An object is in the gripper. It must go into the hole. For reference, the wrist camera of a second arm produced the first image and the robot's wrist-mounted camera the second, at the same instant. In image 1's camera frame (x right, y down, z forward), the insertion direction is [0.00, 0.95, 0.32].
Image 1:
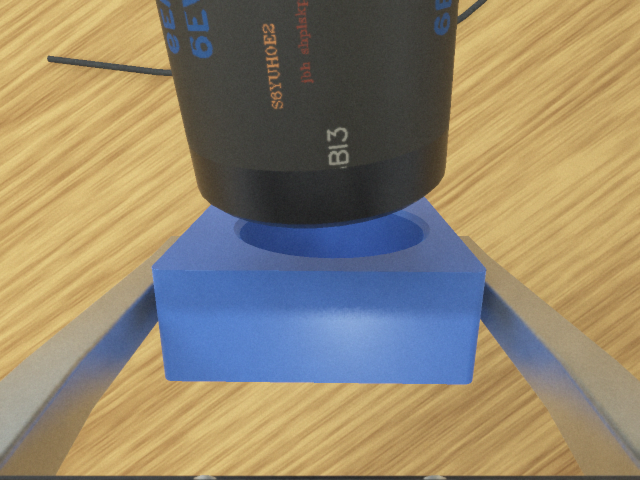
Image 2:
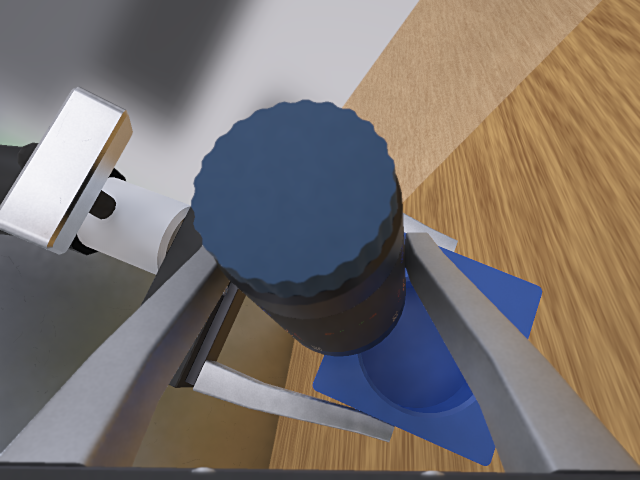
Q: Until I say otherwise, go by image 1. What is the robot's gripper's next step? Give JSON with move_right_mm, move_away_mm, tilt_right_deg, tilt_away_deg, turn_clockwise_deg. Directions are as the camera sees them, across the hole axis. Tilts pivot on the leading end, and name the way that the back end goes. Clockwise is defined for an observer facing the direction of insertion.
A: {"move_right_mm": 3.1, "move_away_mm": 48.1, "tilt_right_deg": 4, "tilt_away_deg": 13, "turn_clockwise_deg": 0}
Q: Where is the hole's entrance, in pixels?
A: (331, 223)
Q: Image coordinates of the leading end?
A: (321, 172)
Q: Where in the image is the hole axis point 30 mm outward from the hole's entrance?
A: (332, 138)
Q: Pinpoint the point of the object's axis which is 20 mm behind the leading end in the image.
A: (314, 87)
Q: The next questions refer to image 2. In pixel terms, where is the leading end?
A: (340, 291)
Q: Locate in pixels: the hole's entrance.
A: (426, 343)
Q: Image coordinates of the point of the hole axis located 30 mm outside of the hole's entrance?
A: (441, 340)
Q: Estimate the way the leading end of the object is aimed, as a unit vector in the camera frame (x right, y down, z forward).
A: [0.18, 0.39, 0.90]
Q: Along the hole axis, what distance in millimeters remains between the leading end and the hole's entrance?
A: 27.3 mm
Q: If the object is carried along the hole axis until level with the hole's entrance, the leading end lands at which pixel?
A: (338, 299)
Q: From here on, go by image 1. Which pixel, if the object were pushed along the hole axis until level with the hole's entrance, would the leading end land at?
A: (320, 276)
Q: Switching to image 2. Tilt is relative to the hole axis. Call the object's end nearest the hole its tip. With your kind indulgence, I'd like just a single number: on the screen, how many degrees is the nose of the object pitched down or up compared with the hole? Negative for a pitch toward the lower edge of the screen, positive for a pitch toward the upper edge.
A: -8°
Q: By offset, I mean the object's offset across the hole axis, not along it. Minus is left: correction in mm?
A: 43.1 mm
